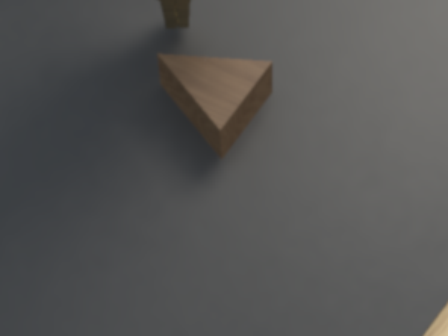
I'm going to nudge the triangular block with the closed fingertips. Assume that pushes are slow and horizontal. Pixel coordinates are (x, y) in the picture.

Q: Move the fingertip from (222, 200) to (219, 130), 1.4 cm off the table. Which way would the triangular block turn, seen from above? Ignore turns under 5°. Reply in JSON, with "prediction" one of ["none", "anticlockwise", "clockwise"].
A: {"prediction": "none"}

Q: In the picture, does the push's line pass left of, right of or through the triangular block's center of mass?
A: Through it

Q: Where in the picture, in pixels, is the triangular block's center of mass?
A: (217, 96)

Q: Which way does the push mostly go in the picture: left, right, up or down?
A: up
